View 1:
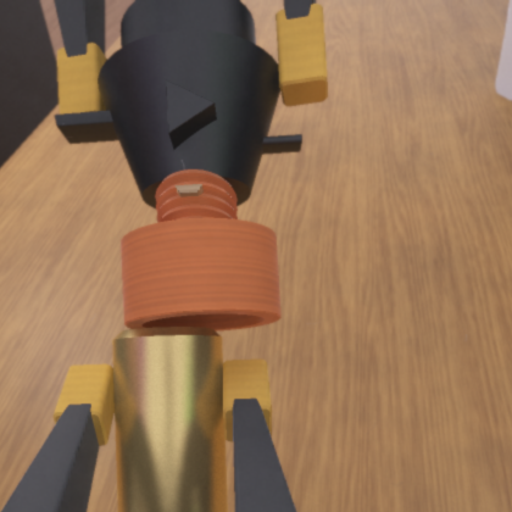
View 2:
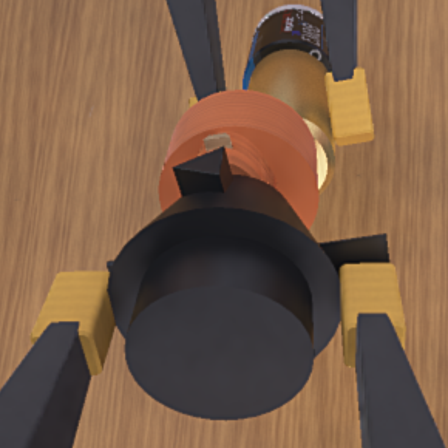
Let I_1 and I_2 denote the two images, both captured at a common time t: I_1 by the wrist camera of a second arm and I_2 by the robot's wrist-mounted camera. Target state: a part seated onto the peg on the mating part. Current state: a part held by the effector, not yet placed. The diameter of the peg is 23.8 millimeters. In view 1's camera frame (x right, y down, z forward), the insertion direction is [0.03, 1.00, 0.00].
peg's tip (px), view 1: (167, 330)
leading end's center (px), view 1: (203, 323)
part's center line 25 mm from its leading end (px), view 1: (197, 206)
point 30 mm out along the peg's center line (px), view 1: (163, 193)
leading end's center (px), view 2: (244, 157)
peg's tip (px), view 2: (283, 166)
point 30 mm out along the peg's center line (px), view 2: (276, 237)
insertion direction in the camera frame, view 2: [0.00, -0.57, 0.82]
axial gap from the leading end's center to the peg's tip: 1.0 mm
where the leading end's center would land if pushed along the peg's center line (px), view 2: (244, 155)
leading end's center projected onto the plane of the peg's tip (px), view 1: (203, 327)
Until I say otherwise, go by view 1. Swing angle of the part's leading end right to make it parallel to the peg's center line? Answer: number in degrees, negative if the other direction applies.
-1
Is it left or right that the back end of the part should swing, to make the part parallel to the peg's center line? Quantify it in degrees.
1 degree right
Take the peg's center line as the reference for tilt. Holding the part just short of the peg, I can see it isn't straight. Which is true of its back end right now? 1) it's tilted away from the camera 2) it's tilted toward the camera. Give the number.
1
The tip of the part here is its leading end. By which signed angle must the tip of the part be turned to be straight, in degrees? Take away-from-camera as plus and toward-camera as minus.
+3°
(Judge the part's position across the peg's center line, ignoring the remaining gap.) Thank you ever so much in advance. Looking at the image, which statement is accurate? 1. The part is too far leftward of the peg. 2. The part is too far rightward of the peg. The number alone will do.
2
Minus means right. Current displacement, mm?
-7.7 mm
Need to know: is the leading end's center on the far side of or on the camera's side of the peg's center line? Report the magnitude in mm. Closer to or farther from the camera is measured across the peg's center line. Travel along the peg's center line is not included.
4.9 mm to the camera's side
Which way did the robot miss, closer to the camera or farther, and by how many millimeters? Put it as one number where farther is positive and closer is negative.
-4.9 mm
